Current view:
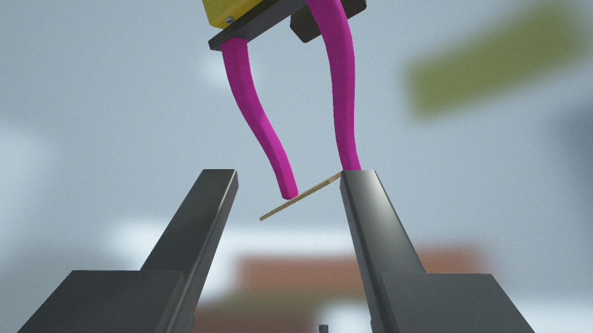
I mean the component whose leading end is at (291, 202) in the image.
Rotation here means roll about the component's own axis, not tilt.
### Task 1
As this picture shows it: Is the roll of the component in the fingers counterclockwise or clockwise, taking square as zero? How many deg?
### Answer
counterclockwise, 16 deg
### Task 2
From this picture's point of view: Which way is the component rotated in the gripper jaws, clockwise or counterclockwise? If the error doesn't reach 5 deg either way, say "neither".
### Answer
counterclockwise
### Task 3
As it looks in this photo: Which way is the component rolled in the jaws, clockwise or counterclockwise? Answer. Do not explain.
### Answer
counterclockwise
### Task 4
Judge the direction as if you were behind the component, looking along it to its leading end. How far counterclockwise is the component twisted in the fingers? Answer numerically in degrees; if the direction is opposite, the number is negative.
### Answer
-16
